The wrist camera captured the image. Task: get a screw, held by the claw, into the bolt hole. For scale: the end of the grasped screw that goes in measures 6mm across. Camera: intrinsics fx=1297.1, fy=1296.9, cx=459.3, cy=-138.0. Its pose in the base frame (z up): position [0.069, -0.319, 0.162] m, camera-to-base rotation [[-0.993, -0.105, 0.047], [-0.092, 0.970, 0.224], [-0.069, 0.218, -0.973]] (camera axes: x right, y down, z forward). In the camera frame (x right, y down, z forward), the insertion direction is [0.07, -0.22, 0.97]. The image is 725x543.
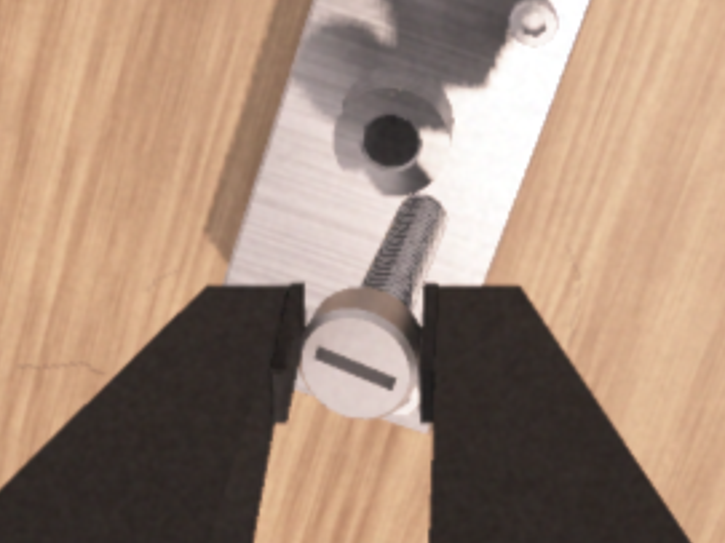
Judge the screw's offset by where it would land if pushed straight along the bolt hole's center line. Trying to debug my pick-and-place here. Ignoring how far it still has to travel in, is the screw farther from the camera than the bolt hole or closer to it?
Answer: Farther

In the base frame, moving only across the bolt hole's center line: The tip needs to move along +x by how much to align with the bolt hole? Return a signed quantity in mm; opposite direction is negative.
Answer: 4

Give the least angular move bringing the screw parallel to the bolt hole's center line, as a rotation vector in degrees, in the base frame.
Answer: [0, -7, 0]

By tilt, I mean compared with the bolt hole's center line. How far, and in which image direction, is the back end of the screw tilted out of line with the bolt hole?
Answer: 7° to the left

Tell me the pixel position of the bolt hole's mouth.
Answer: (390, 142)

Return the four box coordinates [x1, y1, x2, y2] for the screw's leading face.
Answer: [398, 192, 447, 239]

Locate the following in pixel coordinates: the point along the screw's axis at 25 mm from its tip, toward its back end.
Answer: (367, 341)

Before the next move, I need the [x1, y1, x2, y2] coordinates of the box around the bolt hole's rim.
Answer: [363, 116, 418, 169]

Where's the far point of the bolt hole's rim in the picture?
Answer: (385, 168)

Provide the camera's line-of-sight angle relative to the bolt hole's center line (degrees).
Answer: 26°

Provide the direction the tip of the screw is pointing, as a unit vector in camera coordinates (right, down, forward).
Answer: [0.18, -0.21, 0.96]

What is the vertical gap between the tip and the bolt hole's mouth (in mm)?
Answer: 1 mm

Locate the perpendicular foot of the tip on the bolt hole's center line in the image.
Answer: (389, 148)

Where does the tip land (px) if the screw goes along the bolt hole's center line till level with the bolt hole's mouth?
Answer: (424, 210)
